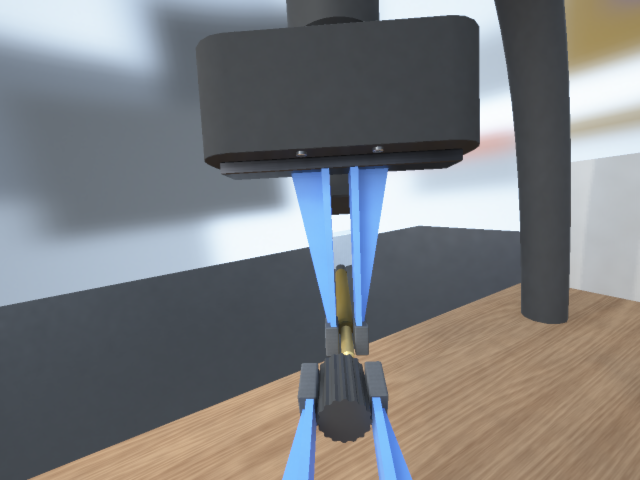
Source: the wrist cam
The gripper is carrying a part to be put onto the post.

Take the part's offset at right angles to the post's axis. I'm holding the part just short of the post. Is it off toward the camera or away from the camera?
It's off toward the camera.
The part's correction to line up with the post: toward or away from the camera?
Away
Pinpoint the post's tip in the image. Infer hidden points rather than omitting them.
[348, 358]
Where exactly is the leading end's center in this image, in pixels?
[341, 371]
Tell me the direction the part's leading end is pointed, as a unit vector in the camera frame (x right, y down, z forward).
[0.01, -0.26, 0.97]
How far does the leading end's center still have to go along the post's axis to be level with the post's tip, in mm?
10.8 mm
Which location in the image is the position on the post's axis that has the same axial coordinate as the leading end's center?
[349, 376]
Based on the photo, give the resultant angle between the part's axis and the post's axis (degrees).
1.2°
